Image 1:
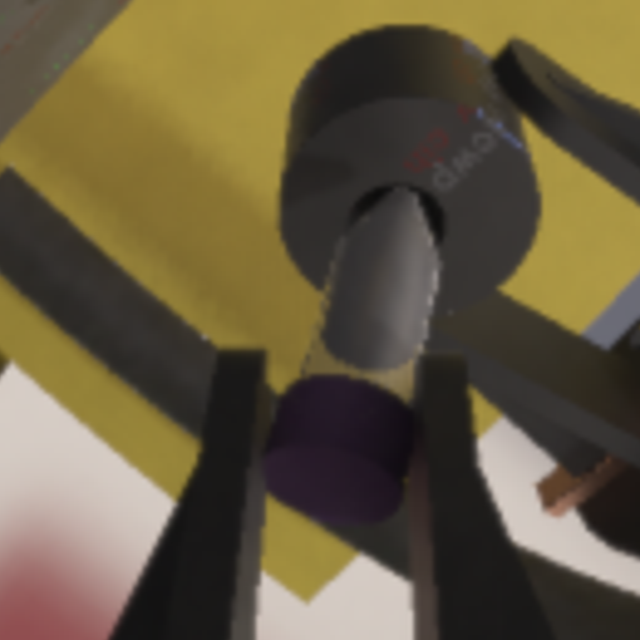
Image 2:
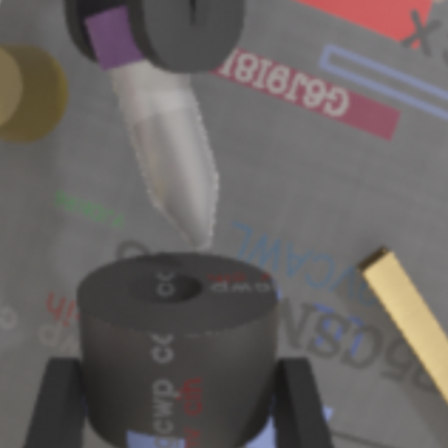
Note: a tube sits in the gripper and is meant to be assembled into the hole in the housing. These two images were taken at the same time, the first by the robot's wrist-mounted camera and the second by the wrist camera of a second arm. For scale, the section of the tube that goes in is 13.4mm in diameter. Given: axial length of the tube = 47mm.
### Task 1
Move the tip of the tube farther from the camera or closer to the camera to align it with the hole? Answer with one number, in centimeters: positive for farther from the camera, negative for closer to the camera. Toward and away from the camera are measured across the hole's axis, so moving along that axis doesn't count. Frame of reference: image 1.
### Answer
0.9
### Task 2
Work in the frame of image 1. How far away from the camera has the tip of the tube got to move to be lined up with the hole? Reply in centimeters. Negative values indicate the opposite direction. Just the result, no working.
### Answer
0.9
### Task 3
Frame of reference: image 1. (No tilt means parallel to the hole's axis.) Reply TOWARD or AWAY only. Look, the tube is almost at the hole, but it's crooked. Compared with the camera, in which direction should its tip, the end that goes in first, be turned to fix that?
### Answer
AWAY
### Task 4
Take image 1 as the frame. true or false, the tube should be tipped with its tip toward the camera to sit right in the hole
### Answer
false
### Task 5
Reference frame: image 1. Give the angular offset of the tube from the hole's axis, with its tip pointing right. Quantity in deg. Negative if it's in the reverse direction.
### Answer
12
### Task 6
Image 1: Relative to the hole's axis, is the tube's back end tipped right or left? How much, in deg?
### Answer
12° left
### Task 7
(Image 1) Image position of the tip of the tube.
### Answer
[403, 196]
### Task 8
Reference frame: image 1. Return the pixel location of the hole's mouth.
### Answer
[396, 226]
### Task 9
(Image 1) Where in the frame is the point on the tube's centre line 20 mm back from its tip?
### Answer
[376, 305]
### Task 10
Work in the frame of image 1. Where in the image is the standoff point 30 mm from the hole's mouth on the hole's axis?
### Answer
[402, 356]
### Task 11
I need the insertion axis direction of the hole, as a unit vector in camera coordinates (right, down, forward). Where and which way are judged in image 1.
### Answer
[0.01, -0.40, 0.92]
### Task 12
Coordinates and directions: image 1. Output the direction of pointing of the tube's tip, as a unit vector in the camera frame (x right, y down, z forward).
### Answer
[0.20, -0.58, 0.79]
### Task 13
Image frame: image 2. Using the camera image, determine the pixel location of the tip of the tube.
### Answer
[202, 246]
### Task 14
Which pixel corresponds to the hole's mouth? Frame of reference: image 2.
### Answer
[164, 287]
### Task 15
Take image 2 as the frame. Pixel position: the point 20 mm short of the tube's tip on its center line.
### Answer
[172, 148]
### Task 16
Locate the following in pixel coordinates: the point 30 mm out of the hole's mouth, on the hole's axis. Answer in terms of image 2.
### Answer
[163, 128]
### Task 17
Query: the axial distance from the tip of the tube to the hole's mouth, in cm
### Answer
0.6
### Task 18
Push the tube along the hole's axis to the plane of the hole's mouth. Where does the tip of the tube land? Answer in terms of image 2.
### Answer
[201, 276]
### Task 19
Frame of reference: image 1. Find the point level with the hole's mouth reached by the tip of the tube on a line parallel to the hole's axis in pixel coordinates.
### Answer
[402, 173]
